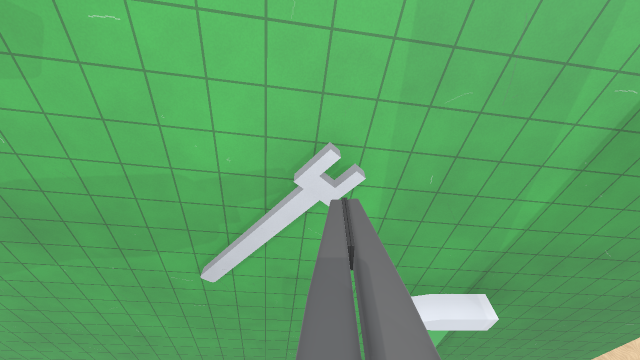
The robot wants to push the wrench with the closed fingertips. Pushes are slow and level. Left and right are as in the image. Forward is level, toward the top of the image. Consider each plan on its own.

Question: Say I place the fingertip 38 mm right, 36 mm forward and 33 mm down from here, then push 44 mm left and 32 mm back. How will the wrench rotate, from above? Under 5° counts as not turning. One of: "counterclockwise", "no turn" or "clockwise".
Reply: no turn

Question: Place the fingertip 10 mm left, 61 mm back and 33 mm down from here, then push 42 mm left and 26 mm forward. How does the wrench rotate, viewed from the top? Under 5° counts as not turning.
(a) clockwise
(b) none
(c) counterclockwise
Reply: c

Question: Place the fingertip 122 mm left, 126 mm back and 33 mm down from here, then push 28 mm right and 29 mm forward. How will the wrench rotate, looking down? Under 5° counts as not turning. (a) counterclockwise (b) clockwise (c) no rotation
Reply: c

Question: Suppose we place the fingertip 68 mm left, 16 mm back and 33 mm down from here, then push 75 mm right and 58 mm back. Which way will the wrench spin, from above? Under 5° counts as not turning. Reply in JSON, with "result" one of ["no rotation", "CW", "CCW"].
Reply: {"result": "CW"}

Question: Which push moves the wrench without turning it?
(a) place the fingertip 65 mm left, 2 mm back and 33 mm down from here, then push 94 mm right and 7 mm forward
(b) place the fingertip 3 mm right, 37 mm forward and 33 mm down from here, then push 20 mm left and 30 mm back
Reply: (b)

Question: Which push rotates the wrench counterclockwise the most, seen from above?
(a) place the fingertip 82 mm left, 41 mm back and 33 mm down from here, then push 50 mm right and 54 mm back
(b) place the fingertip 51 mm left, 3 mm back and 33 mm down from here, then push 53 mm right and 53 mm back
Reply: (a)

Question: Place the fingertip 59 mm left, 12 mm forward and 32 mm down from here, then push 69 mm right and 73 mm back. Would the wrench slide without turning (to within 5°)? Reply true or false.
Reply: false

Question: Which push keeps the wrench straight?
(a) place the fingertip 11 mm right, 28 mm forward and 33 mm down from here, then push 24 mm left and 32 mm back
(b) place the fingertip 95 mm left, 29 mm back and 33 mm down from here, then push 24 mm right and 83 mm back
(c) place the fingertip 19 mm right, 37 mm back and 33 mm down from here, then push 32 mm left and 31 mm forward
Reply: (a)

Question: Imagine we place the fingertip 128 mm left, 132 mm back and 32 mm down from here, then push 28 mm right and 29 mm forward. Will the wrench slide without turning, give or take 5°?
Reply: Yes.
